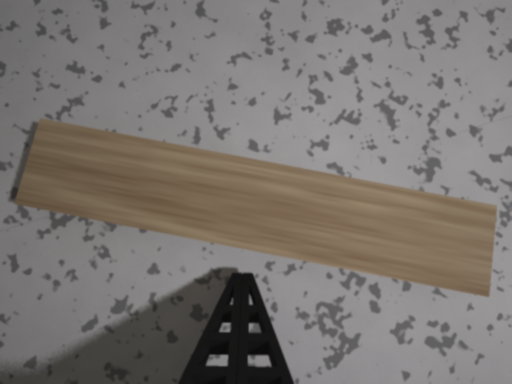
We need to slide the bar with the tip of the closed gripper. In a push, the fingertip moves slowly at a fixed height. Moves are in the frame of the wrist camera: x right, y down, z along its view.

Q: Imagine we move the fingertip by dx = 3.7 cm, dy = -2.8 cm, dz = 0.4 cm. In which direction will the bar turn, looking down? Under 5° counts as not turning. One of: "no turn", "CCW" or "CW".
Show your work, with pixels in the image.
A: The push goes from (242, 276) to (320, 216).
In the image, it goes mostly right.
The center of mass is at (256, 206).
The push's line passes below the center of mass.
Pushing right, below the center of mass, turns it counterclockwise.
Answer: CCW

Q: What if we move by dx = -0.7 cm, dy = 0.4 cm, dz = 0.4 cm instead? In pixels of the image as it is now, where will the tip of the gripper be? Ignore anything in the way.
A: (228, 282)

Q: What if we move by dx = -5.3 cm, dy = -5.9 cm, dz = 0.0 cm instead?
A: (128, 149)

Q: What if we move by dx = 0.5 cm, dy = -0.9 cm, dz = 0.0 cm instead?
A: (253, 257)

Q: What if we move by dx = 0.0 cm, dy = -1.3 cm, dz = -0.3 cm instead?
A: (242, 251)

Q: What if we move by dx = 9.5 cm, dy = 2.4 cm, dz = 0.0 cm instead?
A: (447, 328)
